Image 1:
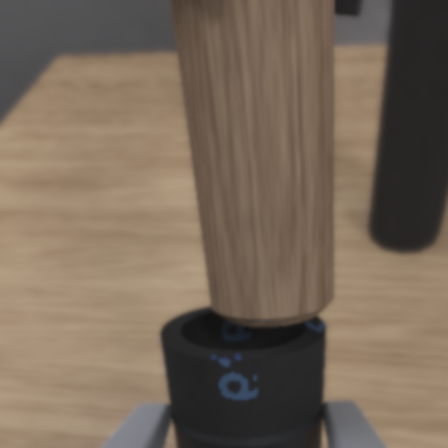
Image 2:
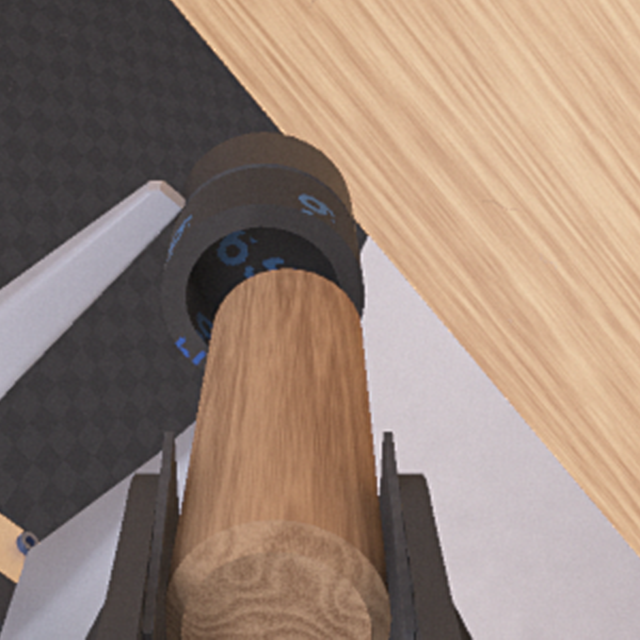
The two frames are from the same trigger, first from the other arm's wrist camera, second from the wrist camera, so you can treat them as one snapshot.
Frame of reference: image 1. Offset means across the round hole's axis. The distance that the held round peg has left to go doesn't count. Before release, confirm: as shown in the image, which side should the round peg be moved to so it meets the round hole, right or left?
Left

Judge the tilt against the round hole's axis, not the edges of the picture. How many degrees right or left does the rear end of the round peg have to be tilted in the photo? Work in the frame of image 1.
3° right.

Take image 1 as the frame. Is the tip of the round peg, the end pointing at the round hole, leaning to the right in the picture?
Yes
